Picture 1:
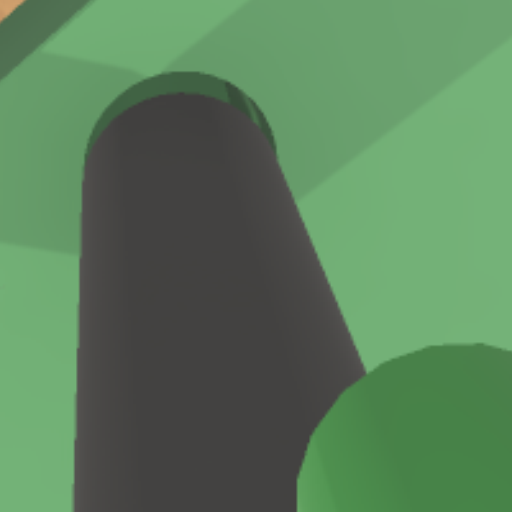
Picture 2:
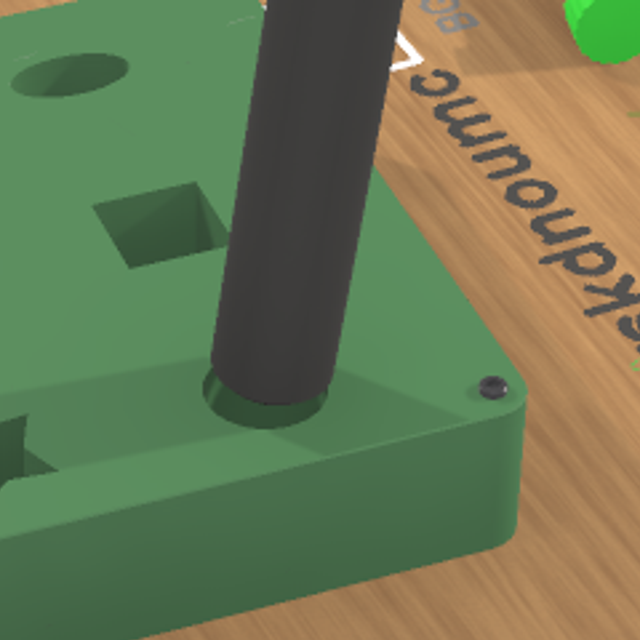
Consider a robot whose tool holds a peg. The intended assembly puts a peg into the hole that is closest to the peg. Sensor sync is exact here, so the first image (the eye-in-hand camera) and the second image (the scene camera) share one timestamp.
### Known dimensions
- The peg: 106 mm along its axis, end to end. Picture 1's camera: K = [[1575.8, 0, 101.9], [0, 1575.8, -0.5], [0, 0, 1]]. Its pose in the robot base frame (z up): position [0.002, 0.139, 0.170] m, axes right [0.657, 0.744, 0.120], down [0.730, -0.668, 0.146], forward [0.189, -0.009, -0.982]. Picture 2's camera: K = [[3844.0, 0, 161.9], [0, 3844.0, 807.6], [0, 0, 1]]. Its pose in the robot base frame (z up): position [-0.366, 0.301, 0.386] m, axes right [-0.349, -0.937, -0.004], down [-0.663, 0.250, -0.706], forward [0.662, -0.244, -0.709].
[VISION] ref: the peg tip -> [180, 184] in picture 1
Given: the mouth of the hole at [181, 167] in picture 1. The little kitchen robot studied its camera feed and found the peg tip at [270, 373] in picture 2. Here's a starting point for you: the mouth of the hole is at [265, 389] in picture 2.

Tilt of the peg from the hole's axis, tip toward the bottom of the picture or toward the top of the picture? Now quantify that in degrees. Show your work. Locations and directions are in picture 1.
Tip at [180, 184]
50 mm back along its center line: [223, 416]
If it were straight, that would be at [316, 394]
The difference has a component of 19.3 px toward the bottom of the picture
At about 15.37 px/mm, that's 19.3 / 15.37 = 1.3 mm
Its rear end leans asin(1.3 / 50) = 1° that way, so its tip points toward the top of the picture
Final answer: 1° up
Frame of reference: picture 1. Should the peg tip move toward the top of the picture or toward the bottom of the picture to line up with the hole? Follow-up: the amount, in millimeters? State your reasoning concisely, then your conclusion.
Tip at [180, 184], hole at [181, 167]
Gap along the axis ≈ 2.4 mm
Pushed straight in, it lands at [176, 177]
Its miss has a component of 9.6 px toward the bottom of the picture
Scale that way ≈ 10.29 px/mm
Offset = 9.6 / 10.29 = 0.9 mm
Final answer: 0.9 mm up
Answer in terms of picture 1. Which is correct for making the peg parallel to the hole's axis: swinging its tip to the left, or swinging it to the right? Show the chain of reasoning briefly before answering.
Tip at [180, 184]
50 mm back along its center line: [223, 416]
If it were straight, that would be at [316, 394]
The difference has a component of 91.3 px to the left
At about 15.85 px/mm, that's 91.3 / 15.85 = 5.8 mm
Its rear end leans asin(5.8 / 50) = 7° that way, so its tip points to the right
Final answer: Left
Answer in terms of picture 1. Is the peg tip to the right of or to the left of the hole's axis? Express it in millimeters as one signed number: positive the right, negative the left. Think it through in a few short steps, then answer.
Tip at [180, 184], hole at [181, 167]
Gap along the axis ≈ 2.4 mm
Pushed straight in, it lands at [176, 177]
Its miss has a component of 5.0 px to the left
Scale that way ≈ 10.44 px/mm
Offset = 5.0 / 10.44 = 0.5 mm
Final answer: -0.5
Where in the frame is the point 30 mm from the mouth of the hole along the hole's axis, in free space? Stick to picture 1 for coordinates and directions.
[248, 266]
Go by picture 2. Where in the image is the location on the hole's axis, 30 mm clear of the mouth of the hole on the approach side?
[268, 224]
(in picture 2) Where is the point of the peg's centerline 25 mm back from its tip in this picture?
[293, 238]
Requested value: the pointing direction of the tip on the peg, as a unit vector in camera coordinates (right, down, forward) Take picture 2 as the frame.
[-0.11, 0.69, 0.72]
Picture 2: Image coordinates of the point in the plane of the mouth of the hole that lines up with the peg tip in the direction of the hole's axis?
[270, 386]
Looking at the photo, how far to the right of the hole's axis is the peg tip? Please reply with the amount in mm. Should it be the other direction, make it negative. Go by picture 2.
+0.8
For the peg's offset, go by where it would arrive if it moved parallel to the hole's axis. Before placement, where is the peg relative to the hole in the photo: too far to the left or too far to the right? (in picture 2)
It's too far to the right.
